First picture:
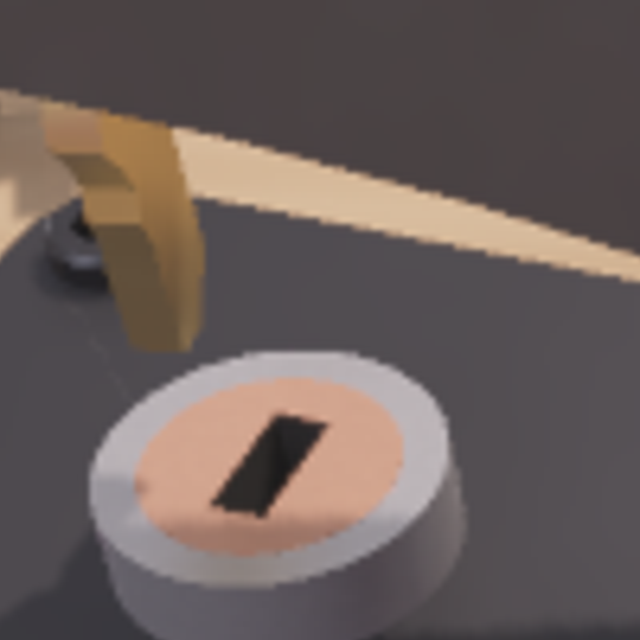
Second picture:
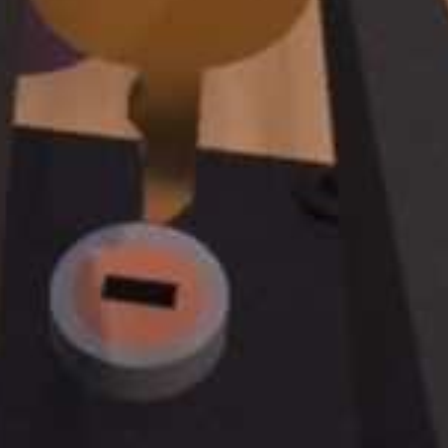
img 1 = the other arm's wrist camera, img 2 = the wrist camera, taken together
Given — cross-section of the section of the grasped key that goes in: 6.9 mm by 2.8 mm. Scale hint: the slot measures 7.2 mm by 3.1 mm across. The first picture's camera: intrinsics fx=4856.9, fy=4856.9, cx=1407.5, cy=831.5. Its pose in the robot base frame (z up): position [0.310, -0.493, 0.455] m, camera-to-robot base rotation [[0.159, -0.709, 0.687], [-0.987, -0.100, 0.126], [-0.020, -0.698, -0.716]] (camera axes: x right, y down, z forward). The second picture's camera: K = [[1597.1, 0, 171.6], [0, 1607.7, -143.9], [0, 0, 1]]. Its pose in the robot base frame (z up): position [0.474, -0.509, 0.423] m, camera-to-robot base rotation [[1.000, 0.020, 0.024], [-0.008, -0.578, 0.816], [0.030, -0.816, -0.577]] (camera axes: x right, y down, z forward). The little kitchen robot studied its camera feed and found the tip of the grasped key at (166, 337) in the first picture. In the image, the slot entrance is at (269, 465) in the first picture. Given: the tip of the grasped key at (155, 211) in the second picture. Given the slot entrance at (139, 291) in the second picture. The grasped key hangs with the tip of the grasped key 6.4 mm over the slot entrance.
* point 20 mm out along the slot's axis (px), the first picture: (187, 135)
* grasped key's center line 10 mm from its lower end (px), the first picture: (117, 168)
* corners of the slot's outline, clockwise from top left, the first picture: (275, 412), (331, 424), (264, 519), (206, 507)
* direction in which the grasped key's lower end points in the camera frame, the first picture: [0.05, 0.71, 0.70]
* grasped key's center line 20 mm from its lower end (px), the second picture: (165, 52)
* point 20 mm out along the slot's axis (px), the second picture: (143, 143)
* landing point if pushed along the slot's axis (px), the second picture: (153, 256)
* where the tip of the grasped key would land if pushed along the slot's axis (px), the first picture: (192, 438)

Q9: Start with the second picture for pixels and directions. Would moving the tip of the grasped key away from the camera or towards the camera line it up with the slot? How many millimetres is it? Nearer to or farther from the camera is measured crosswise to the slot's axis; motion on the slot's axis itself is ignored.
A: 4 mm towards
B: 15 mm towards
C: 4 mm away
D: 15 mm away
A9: A

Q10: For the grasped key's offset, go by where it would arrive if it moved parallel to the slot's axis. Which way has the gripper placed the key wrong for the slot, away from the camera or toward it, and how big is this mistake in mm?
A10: Away from the camera, 4 mm.

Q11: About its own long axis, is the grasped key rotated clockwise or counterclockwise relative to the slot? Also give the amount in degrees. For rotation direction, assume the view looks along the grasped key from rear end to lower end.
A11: counterclockwise, 8°

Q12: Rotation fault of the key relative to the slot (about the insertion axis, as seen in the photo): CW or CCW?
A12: CCW
